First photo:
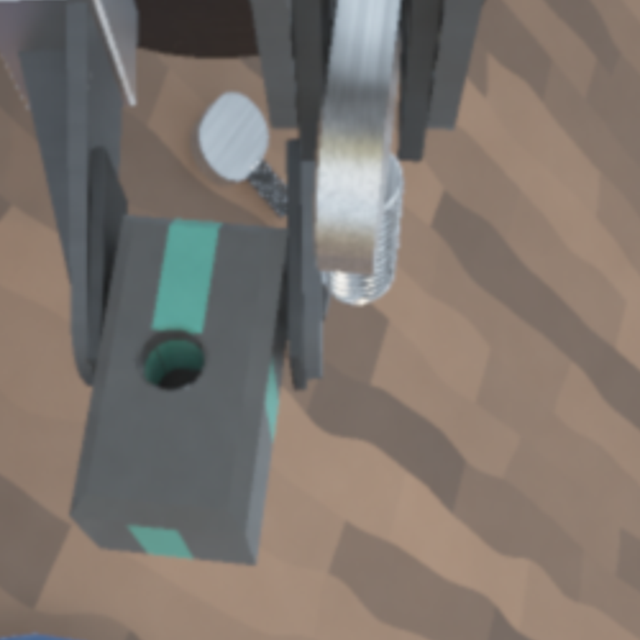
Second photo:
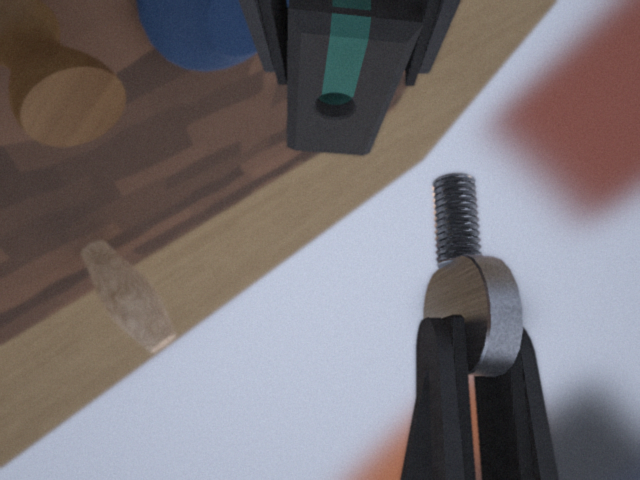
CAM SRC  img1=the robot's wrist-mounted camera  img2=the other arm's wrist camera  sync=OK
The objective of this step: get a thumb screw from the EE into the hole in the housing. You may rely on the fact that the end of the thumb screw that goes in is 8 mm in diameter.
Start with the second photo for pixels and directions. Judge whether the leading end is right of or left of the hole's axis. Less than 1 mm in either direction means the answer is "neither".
Right
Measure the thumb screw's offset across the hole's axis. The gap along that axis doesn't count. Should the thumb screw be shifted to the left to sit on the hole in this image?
Yes
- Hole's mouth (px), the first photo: (171, 357)
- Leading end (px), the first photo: (357, 272)
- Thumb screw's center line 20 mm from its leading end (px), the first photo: (360, 152)
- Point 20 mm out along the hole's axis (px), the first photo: (140, 274)
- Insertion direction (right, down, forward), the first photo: [0.06, 0.23, 0.97]
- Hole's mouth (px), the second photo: (334, 107)
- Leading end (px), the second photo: (453, 181)
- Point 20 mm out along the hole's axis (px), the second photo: (332, 195)
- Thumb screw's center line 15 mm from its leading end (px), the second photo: (458, 258)
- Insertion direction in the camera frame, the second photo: [0.04, -0.95, 0.30]
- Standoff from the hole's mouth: 17.1 mm
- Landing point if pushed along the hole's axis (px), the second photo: (447, 104)
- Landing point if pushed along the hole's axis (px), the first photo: (355, 344)
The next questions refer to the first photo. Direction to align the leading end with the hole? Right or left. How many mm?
22.7 mm left
